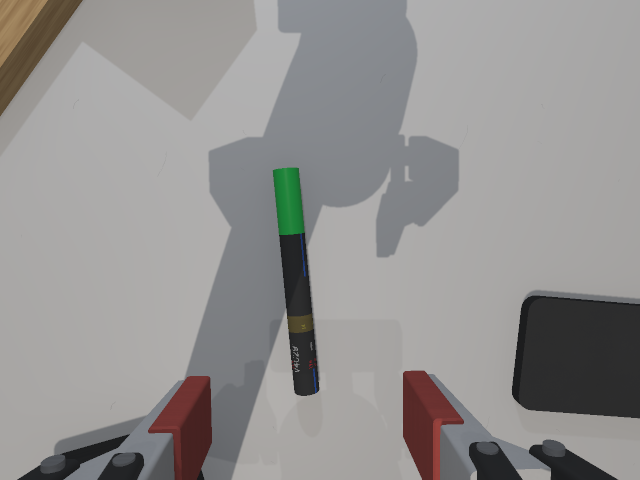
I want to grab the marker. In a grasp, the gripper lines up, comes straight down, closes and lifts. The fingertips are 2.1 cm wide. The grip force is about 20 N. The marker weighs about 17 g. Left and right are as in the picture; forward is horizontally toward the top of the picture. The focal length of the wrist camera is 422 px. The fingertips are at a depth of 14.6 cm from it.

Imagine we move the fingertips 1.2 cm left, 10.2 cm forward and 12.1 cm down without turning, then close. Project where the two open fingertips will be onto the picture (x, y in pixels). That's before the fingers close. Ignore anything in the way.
[234, 158] and [340, 157]

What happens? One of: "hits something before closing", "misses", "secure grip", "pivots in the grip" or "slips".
secure grip
